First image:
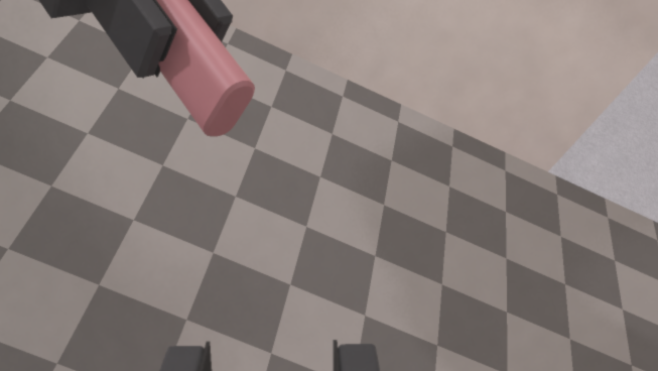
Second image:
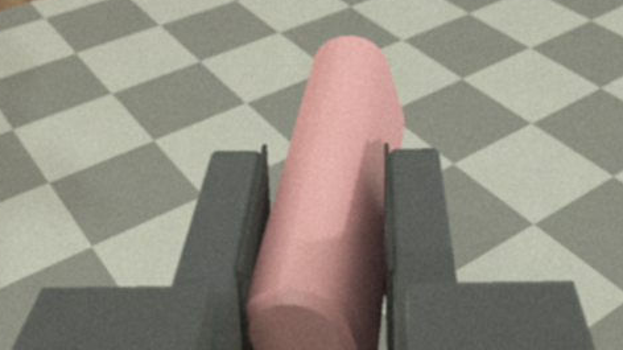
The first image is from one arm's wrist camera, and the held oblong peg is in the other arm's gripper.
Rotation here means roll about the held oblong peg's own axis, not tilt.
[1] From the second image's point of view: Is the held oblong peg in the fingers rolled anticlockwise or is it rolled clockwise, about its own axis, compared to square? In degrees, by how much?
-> 14.9° anticlockwise
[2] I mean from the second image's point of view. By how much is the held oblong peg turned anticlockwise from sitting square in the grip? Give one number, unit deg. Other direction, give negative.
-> 14.9
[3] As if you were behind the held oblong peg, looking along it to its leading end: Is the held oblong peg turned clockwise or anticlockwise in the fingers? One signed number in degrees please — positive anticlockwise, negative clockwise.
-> 14.9
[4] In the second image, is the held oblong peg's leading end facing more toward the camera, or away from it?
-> away
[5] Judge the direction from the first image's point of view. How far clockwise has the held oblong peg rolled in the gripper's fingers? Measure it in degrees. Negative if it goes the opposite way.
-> 14.9
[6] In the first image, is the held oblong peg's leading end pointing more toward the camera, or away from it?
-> toward
